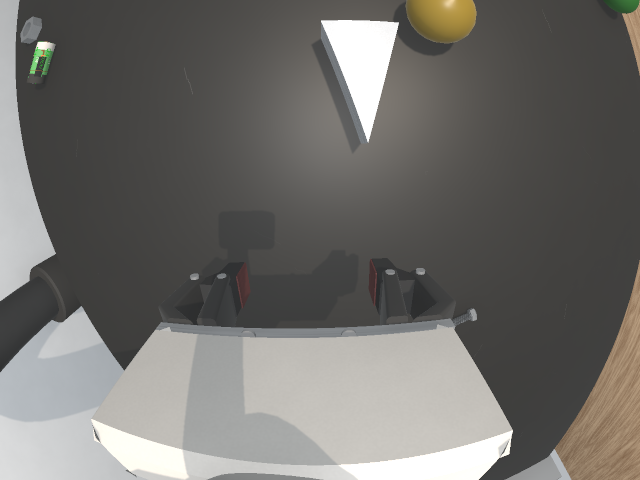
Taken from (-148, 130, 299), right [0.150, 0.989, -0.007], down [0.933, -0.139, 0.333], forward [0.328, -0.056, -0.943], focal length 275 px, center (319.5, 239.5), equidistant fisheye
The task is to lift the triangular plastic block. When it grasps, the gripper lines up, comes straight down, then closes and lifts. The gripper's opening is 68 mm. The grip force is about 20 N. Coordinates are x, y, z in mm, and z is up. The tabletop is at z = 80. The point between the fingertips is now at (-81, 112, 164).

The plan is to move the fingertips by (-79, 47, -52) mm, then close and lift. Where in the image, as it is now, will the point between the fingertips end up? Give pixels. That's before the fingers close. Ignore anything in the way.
(361, 124)

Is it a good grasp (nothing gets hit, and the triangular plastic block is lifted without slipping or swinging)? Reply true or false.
true

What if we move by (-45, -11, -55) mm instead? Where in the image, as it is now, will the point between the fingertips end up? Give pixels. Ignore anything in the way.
(285, 185)

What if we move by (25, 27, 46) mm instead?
(371, 362)

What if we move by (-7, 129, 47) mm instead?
(564, 262)

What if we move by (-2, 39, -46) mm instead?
(365, 236)
